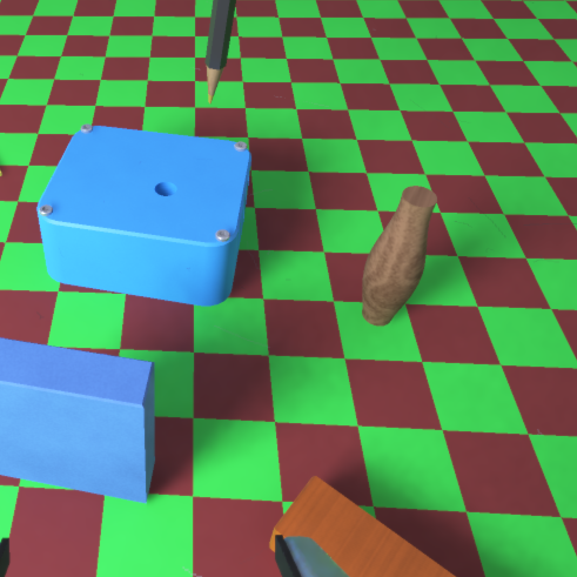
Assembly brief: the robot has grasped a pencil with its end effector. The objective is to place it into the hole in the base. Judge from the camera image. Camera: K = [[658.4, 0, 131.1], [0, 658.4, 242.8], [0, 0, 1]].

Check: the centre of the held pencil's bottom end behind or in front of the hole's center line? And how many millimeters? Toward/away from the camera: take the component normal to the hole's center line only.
33.9 mm behind

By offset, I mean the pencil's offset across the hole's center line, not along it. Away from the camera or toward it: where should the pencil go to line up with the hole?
Toward it

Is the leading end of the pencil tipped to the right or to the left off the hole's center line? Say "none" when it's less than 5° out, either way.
none

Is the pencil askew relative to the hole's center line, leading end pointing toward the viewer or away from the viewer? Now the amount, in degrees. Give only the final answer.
2° away

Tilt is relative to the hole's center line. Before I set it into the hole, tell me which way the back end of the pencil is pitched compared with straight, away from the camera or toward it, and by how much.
Toward the camera by 2°
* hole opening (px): (165, 188)
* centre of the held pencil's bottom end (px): (209, 103)
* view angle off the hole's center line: 50°
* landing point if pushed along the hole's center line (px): (207, 142)
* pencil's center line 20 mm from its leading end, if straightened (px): (212, 60)
